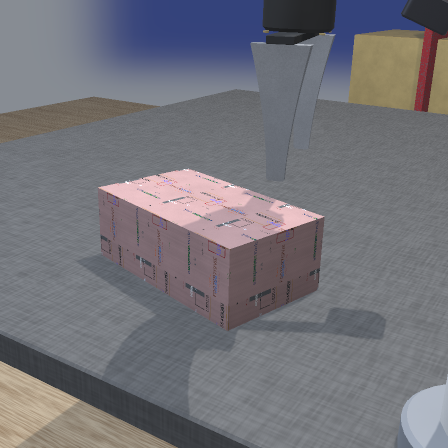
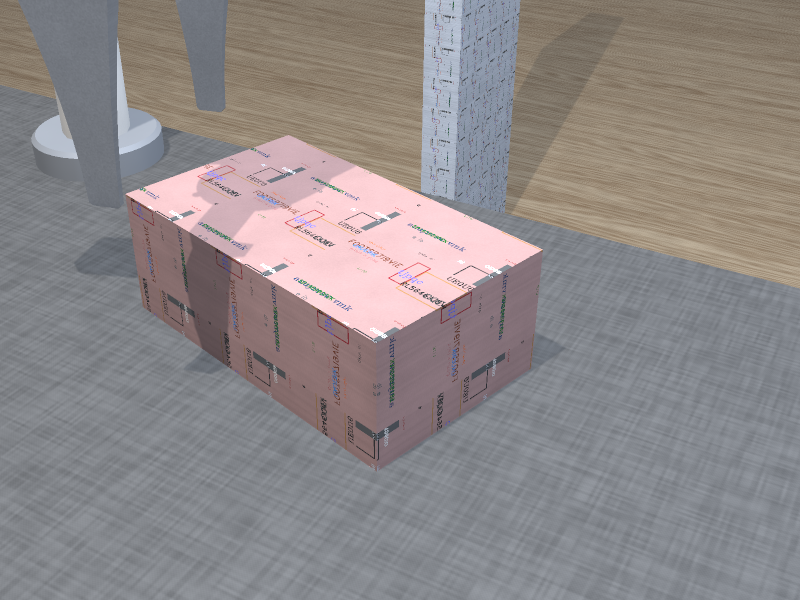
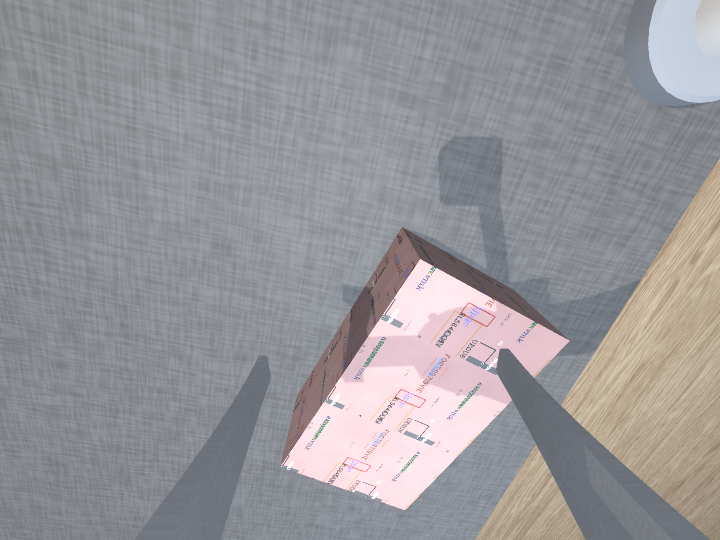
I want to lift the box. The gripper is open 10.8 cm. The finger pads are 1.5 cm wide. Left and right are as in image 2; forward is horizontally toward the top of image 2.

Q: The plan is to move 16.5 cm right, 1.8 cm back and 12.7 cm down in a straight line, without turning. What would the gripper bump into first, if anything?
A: The box
